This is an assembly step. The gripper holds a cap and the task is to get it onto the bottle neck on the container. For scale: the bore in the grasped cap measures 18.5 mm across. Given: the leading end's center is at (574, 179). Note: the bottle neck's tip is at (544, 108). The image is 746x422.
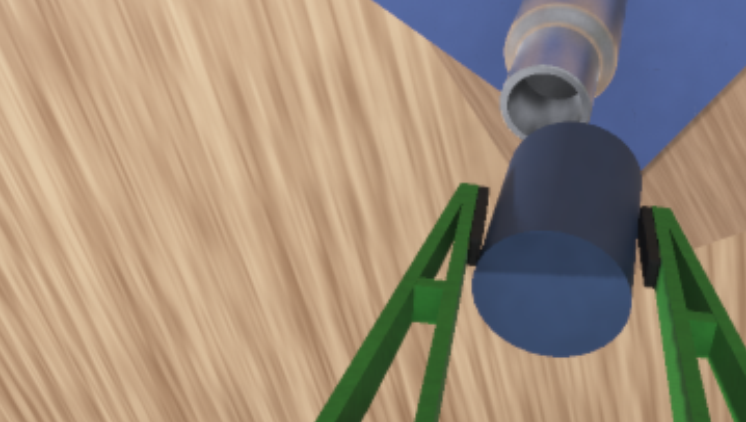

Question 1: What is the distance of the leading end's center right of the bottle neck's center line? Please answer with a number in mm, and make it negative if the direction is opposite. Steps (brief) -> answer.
Leading end at (574, 179), bottle neck at (544, 108)
Gap along the axis ≈ 22.3 mm
Pushed straight on, it lands at (587, 117)
Its miss has a component of 44.1 px right
Scale that way ≈ 5.25 px/mm
Offset = 44.1 / 5.25 = 8.4 mm
Final answer: +8.4
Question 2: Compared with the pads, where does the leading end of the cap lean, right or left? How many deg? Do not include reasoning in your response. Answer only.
Right, 6 deg
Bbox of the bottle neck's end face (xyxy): [499, 65, 591, 148]
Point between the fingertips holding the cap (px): (563, 208)
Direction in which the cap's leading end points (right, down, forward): [0.19, -0.51, 0.84]
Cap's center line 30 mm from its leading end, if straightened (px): (551, 291)
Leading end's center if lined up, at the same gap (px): (526, 168)
